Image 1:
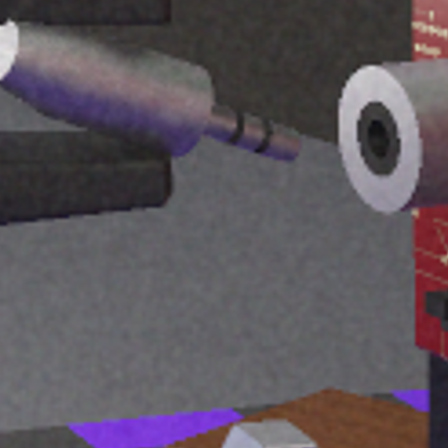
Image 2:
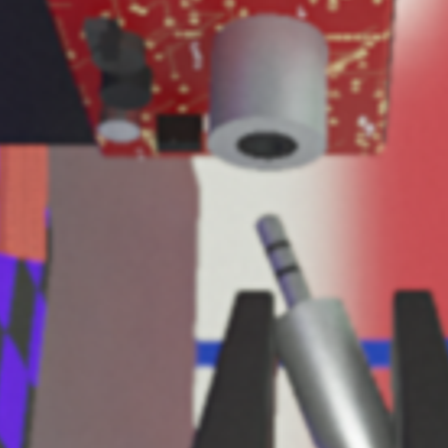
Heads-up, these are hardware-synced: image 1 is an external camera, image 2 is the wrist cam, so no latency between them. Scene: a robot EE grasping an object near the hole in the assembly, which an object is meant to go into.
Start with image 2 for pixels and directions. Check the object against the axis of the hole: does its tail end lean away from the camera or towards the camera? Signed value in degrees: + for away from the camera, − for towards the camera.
-2
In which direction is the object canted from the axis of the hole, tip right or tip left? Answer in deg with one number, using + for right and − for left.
-21
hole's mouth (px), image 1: (378, 139)
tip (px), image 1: (294, 148)
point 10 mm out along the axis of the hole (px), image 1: (297, 148)
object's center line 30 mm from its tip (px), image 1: (54, 68)
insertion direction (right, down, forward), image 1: [0.93, -0.05, 0.37]
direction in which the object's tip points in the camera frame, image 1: [0.88, 0.32, 0.36]
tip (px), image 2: (265, 218)
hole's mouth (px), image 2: (266, 145)
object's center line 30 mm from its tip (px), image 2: (354, 435)
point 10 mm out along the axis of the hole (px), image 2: (265, 216)
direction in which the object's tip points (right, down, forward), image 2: [-0.36, -0.84, 0.41]
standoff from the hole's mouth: 10.2 mm
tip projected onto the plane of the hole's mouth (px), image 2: (267, 145)
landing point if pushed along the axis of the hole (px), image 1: (378, 138)
